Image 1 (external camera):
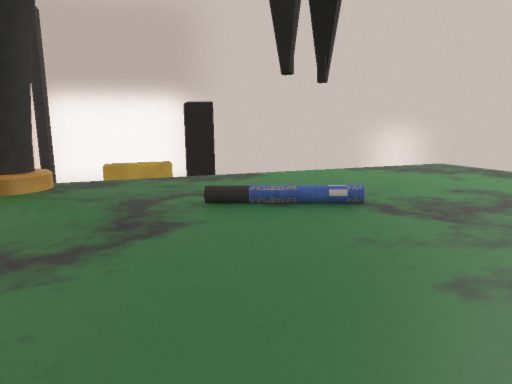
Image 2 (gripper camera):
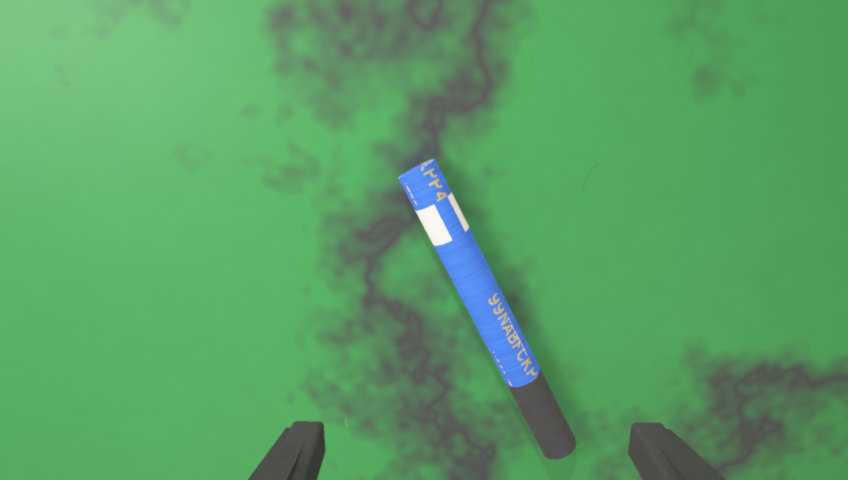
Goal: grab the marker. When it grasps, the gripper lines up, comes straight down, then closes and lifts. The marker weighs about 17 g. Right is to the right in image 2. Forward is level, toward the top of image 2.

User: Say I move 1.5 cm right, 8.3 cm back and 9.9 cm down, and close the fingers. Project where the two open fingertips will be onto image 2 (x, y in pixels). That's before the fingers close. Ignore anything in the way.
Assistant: [410, 457] and [561, 457]

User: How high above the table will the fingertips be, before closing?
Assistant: 1.0 cm

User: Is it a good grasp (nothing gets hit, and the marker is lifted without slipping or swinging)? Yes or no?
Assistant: No

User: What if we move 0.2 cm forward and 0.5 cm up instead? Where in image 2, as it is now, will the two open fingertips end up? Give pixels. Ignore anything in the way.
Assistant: [320, 444] and [638, 445]

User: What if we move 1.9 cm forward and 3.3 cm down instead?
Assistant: [345, 303] and [591, 303]

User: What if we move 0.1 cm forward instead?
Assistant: [324, 435] and [628, 436]

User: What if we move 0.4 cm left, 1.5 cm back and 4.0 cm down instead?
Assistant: [341, 397] and [563, 398]

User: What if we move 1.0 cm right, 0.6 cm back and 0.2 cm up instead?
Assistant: [370, 465] and [675, 467]

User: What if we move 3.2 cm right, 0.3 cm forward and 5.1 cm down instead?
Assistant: [455, 329] and [670, 329]

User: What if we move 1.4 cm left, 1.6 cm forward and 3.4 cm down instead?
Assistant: [296, 310] and [539, 310]
